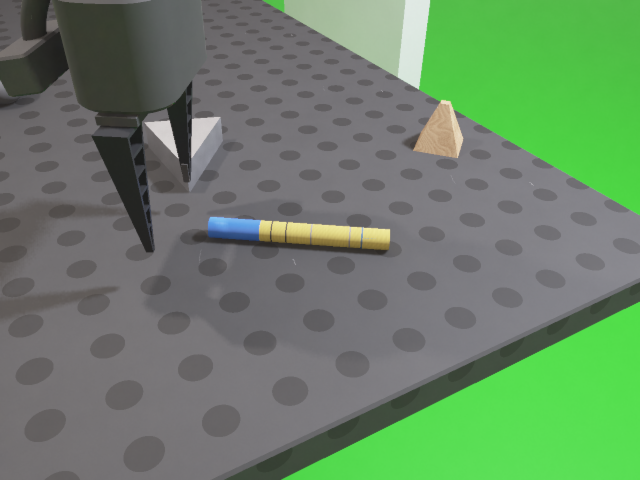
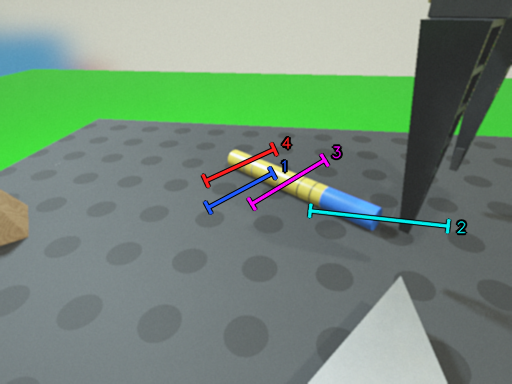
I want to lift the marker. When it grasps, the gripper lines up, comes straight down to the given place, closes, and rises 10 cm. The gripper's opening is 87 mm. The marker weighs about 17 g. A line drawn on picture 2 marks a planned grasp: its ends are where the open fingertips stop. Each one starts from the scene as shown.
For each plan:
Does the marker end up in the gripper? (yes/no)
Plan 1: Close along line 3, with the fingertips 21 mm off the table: no
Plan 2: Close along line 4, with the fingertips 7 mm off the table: yes
